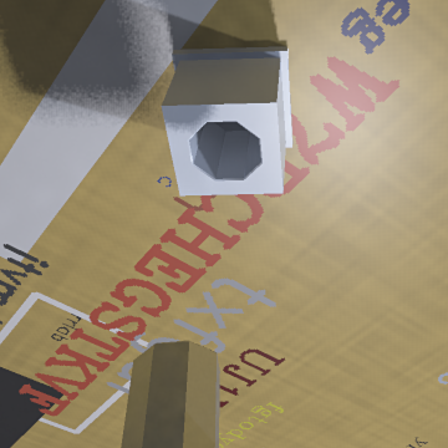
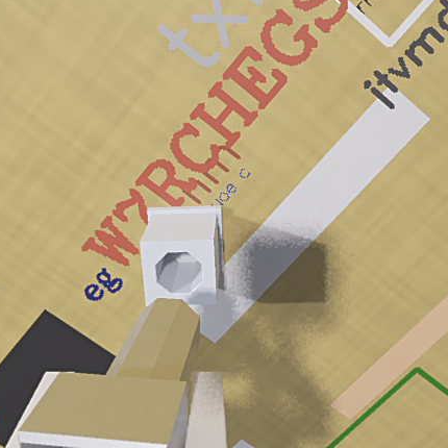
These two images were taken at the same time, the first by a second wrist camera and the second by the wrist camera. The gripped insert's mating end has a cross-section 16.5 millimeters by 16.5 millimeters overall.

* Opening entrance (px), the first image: (225, 152)
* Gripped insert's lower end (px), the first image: (178, 362)
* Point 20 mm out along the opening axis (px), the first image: (215, 200)
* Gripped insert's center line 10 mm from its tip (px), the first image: (174, 409)
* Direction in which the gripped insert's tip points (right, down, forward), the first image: [-0.10, -0.64, 0.76]
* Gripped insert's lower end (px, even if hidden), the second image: (171, 324)
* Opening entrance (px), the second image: (179, 273)
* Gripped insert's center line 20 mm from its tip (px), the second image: (149, 375)
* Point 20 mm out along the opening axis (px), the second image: (171, 304)
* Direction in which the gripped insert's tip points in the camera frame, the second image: [0.10, -0.18, 0.98]
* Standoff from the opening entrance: 52.5 mm
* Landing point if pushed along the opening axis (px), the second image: (190, 236)
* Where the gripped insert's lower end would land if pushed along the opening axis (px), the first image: (212, 199)
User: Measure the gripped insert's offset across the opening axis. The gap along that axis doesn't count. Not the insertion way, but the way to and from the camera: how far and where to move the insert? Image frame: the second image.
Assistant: 17.1 mm farther from the camera
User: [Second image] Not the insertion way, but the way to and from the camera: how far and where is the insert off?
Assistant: 17.1 mm too close to the camera
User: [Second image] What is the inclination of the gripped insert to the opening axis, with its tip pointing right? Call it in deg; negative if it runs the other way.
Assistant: 6.7
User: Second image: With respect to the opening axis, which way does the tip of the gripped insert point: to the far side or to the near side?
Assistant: Far side
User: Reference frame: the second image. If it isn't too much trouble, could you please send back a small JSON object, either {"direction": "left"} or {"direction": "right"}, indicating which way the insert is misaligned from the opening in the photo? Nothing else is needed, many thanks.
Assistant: {"direction": "right"}
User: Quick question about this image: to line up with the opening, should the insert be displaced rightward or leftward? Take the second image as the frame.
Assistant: It should be displaced leftward.
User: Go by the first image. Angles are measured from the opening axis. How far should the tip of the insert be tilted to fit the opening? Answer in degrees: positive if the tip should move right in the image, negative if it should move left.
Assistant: +6.7°
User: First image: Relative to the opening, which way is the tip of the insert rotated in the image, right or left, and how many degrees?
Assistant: Left, 6.7 degrees
